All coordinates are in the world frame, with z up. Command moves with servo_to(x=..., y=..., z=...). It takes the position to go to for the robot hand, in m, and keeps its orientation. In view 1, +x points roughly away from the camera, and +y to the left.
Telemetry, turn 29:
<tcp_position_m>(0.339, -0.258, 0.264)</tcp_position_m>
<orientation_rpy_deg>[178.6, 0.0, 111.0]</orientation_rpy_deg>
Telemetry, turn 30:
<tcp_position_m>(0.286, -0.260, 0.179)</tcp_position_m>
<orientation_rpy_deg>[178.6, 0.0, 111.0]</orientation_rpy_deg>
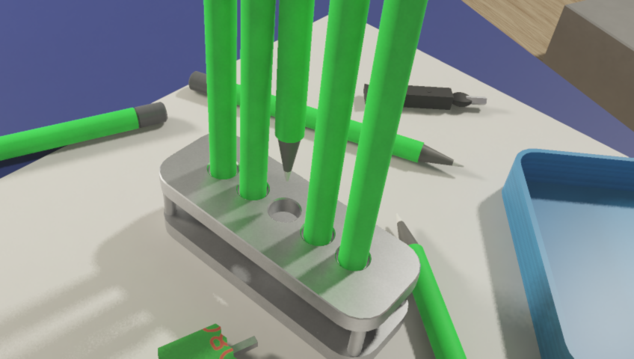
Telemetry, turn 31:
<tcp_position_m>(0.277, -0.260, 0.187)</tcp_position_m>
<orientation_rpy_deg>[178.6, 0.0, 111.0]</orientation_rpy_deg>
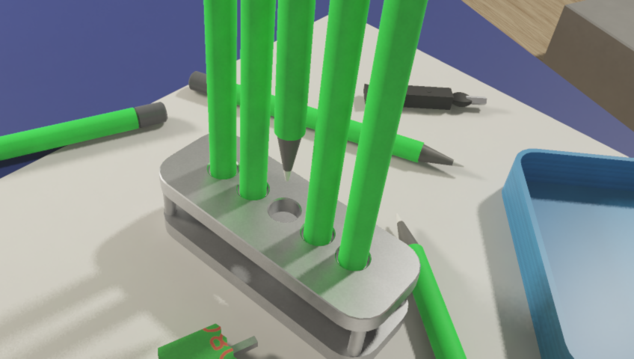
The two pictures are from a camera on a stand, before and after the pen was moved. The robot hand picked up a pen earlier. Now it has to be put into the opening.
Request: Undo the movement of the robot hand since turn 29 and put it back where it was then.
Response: servo_to(x=0.339, y=-0.258, z=0.264)
